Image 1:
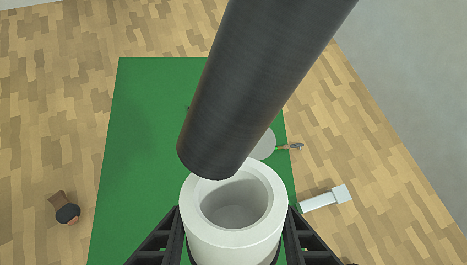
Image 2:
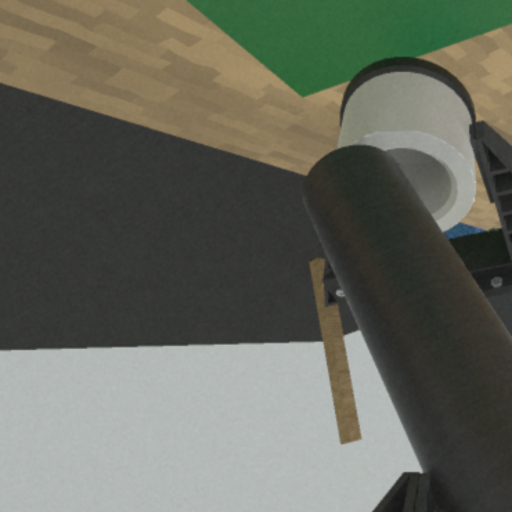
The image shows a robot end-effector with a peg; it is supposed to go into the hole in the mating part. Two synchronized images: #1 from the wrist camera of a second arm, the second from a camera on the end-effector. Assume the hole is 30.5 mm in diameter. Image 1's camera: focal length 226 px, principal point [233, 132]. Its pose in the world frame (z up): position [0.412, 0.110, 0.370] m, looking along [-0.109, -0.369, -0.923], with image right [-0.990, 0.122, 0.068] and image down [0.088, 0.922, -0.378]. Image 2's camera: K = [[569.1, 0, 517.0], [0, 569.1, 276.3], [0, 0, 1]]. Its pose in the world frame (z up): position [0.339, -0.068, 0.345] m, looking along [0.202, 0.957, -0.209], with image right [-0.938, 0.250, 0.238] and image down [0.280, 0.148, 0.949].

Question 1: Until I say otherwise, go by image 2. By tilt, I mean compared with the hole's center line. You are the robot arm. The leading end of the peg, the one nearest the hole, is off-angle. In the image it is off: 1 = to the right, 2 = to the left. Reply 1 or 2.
2
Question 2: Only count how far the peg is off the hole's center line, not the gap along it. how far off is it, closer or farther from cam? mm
closer, 7.6 mm
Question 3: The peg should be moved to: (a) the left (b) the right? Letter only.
b
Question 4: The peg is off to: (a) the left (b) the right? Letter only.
a
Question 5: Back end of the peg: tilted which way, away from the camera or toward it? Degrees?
Toward the camera, 8°
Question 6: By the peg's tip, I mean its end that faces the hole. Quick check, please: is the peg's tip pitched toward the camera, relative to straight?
No
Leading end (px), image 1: [209, 151]
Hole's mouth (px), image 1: [233, 192]
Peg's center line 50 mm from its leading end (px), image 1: [263, 49]
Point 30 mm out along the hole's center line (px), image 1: [233, 140]
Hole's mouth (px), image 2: [405, 189]
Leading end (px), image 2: [354, 188]
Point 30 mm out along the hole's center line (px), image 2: [401, 256]
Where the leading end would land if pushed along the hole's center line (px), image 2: [358, 164]
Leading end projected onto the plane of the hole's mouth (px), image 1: [211, 168]
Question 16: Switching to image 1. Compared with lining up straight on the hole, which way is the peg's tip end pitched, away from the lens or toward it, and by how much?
Away from the lens, 6°
